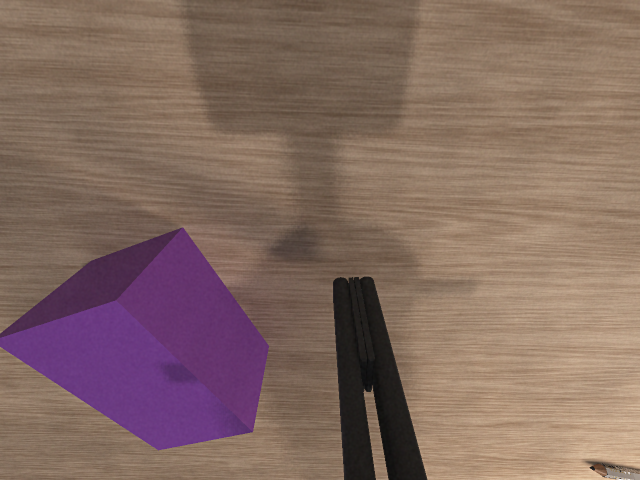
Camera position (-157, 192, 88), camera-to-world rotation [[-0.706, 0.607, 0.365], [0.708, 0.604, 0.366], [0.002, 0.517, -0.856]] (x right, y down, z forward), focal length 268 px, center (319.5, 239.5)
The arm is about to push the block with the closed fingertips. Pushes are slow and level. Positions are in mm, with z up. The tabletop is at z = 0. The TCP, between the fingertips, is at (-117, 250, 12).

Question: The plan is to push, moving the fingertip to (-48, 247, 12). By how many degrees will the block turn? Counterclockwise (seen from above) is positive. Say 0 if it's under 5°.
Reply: -23

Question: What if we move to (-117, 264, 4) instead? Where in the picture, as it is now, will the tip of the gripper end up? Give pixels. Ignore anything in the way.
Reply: (374, 297)

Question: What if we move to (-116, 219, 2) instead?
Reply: (293, 230)

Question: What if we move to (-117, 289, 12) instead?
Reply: (413, 340)

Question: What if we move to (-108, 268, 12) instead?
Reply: (365, 327)

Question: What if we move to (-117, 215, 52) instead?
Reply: (263, 335)
